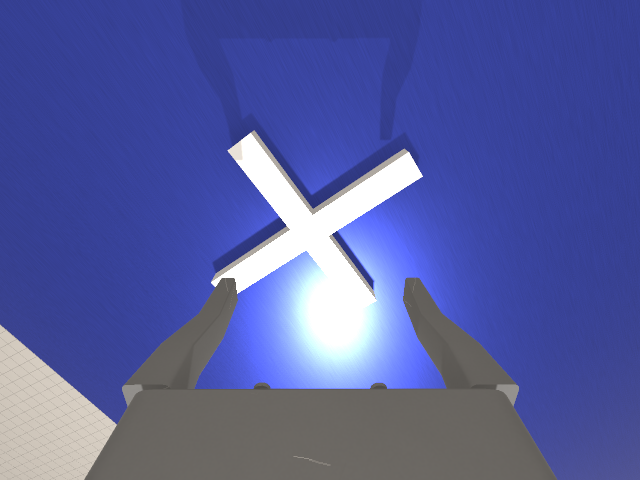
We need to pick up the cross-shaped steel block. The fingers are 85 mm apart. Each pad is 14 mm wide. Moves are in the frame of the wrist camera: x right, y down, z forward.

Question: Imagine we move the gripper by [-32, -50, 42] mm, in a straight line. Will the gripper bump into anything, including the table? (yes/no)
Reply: no

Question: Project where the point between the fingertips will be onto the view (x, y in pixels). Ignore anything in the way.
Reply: [269, 201]

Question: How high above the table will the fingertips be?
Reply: 26 mm

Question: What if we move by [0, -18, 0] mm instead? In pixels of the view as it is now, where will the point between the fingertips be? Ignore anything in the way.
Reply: [320, 253]

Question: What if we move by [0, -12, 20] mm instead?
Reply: [320, 263]

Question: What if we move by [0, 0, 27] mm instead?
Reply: [320, 283]

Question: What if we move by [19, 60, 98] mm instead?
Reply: [344, 347]

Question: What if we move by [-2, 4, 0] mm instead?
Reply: [317, 298]

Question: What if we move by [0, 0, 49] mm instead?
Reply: [320, 278]

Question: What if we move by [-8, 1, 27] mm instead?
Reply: [306, 284]

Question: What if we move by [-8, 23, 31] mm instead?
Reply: [306, 321]
